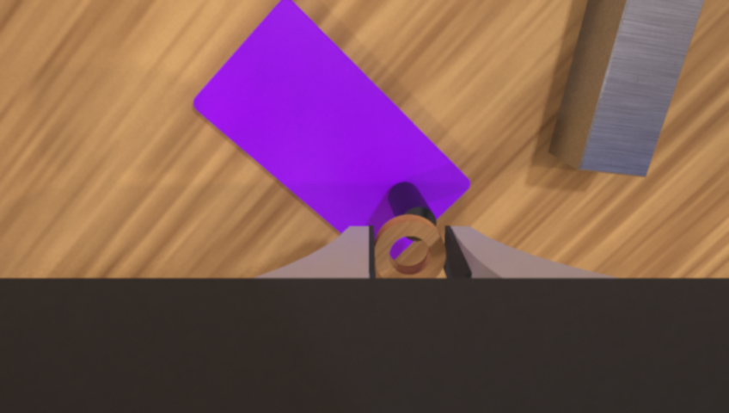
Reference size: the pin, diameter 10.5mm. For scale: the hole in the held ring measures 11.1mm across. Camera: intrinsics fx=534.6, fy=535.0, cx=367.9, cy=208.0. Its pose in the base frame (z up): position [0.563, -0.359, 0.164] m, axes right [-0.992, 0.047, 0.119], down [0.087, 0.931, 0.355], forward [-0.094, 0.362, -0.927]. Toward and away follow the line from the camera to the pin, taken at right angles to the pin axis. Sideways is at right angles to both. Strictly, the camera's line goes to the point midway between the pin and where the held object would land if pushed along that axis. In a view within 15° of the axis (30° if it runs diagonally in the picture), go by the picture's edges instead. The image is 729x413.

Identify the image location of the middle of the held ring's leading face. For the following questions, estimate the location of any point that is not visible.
[408, 247]
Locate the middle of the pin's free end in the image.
[419, 227]
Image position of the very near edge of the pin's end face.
[415, 217]
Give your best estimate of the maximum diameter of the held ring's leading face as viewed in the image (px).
69 px
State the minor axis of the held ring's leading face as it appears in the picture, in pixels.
64 px
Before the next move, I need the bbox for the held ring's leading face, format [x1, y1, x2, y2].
[374, 214, 442, 279]
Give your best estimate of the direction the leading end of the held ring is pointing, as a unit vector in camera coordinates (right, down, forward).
[0.00, -0.28, 0.96]
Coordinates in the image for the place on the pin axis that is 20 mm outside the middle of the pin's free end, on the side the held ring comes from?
[436, 258]
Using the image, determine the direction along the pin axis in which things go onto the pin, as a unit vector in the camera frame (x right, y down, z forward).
[-0.12, -0.35, 0.93]
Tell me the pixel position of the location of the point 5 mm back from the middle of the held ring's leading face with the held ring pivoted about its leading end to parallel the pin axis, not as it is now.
[411, 255]
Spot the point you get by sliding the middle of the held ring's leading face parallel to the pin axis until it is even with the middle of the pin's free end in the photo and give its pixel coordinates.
[407, 245]
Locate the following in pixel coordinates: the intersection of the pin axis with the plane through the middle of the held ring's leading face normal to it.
[420, 229]
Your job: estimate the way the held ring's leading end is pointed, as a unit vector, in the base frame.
[-0.11, 0.09, -0.99]
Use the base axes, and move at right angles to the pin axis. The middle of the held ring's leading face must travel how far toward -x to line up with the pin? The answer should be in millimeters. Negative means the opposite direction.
3.7
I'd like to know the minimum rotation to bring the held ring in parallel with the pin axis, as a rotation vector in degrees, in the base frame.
[-5, -7, 0]
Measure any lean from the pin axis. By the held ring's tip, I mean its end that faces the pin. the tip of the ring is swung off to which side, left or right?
right
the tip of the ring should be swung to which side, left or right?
left
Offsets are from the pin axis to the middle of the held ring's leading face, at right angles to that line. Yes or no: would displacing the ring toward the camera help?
Yes
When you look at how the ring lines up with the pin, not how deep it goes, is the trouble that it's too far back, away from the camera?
Yes
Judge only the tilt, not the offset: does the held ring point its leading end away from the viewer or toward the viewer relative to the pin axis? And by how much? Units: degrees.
away, 7.1 degrees
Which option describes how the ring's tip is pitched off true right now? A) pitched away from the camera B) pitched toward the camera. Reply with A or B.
A
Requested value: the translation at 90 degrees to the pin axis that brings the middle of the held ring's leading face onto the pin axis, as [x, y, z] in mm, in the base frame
[-3.7, -5.2, 0.0]
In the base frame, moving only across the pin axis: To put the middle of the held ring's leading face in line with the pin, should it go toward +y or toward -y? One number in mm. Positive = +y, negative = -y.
-5.2
